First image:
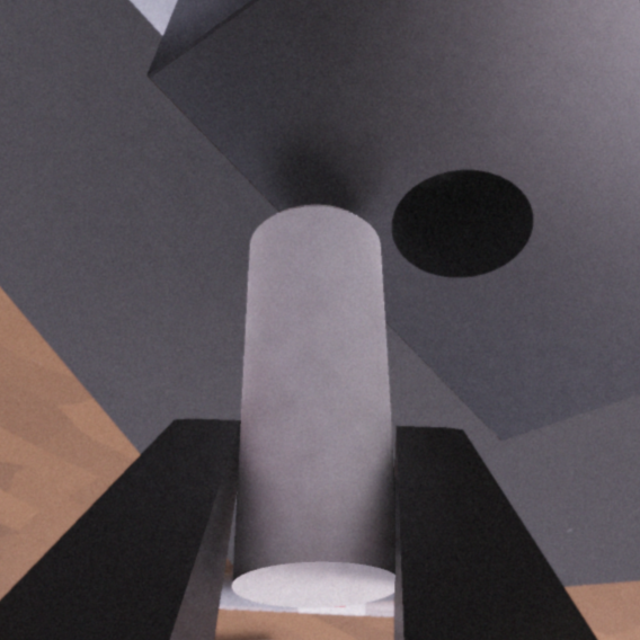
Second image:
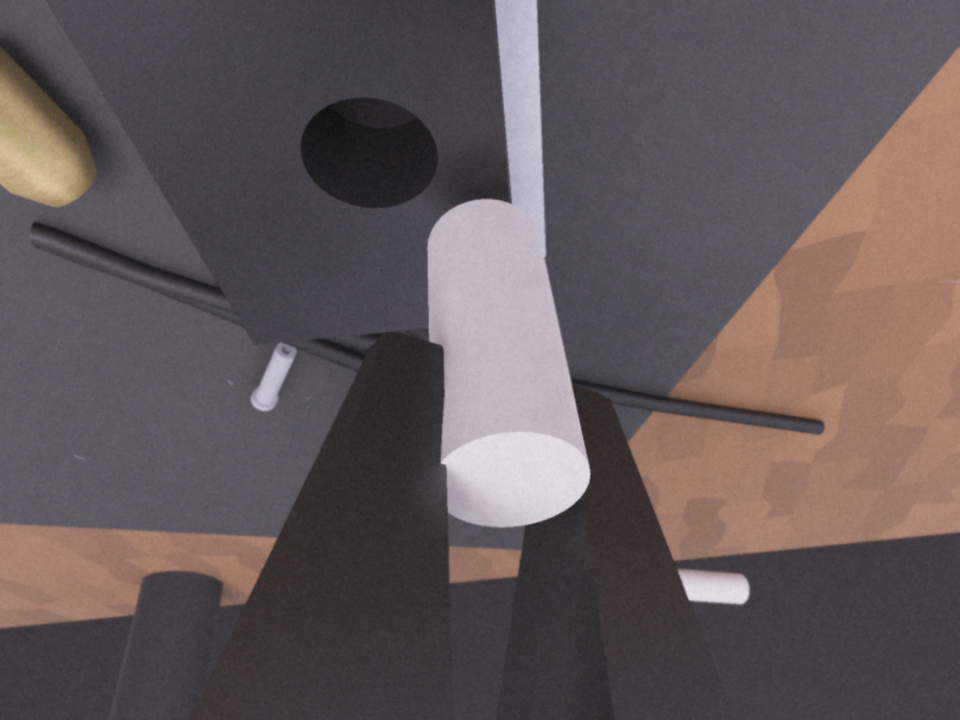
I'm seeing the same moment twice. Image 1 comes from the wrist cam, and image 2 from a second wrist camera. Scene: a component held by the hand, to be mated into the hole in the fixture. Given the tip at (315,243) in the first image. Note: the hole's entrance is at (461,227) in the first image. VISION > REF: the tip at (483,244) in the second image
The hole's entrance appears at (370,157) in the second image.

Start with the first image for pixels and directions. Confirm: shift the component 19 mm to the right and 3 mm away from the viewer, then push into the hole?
No. Swing the component's back end 3.6° to the left and 9.8° toward the viewer, pivoting on its tip. Then make that move, and slide it straight in.
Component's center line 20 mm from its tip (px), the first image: (316,384)
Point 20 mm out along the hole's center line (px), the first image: (471,341)
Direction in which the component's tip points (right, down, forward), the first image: [-0.03, -0.83, 0.55]
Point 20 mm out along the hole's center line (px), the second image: (361,265)
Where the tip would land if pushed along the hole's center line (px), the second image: (481,214)
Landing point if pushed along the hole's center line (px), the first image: (318,211)
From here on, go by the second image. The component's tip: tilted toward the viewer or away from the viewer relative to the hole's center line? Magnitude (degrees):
10.4° away
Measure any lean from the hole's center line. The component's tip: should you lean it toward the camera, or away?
toward
